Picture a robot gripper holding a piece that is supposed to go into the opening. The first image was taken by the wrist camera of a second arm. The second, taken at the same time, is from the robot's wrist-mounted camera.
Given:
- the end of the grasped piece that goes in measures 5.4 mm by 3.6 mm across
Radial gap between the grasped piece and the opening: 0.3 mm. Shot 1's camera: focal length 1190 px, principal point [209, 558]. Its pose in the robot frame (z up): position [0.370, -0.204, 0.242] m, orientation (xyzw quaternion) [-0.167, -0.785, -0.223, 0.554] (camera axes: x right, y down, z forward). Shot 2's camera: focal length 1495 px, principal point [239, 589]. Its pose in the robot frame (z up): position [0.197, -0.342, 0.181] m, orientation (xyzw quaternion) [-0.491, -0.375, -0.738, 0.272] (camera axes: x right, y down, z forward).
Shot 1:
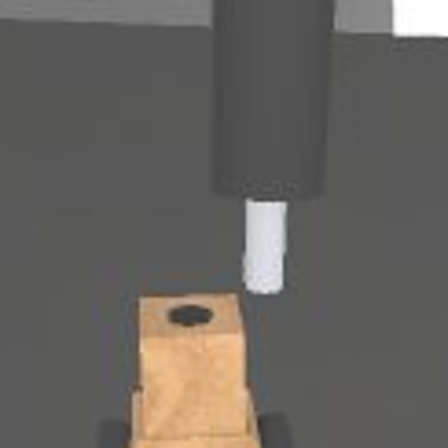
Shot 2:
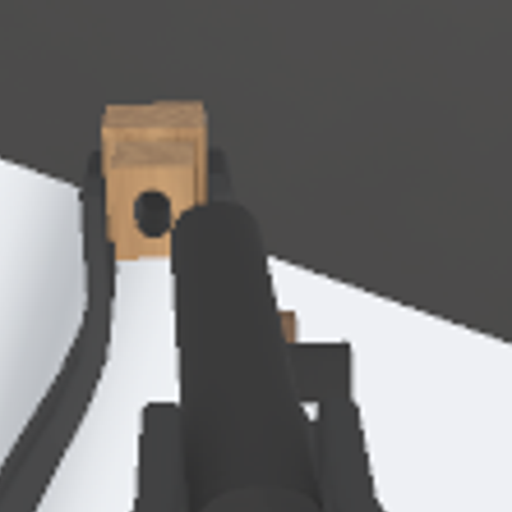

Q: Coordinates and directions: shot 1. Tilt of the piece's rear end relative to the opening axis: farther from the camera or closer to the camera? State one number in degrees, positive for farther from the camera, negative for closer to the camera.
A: 1
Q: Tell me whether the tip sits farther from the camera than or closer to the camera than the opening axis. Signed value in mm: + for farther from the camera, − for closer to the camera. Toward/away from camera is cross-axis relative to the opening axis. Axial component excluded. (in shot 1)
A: -0.1
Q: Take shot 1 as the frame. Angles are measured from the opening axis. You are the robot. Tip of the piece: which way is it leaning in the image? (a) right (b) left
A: b
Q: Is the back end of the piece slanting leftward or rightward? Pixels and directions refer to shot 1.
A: It slants rightward.
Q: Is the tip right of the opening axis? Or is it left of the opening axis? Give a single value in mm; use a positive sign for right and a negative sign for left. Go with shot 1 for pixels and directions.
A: 7.4
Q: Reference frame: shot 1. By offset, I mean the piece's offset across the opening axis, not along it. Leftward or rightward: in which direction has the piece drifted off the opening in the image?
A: Rightward
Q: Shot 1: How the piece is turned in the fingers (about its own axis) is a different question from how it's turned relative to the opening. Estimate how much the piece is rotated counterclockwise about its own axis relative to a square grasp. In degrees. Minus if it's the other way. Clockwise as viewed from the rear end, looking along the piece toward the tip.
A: 0
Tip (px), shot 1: [263, 285]
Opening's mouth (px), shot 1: [189, 315]
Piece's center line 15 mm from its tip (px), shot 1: [268, 128]
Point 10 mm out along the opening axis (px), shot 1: [186, 216]
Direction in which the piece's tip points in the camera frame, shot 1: [-0.01, 0.87, 0.49]
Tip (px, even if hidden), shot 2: [212, 224]
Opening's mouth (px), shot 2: [153, 214]
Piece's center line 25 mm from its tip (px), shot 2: [222, 297]
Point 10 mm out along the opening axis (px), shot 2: [151, 241]
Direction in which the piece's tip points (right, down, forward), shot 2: [-0.06, -0.53, 0.84]
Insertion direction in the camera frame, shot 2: [-0.02, -0.55, 0.83]
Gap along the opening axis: 3.0 mm
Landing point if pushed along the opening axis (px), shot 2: [212, 216]
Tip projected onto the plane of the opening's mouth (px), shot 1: [263, 313]
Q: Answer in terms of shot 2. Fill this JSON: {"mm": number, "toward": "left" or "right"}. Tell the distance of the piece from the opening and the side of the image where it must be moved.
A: {"mm": 7.4, "toward": "left"}
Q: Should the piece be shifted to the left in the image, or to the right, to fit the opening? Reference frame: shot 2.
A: It should be shifted to the left.
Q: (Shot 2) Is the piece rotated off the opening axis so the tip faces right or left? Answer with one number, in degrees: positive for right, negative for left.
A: -2
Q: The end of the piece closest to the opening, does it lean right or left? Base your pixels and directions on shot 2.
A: It leans left.
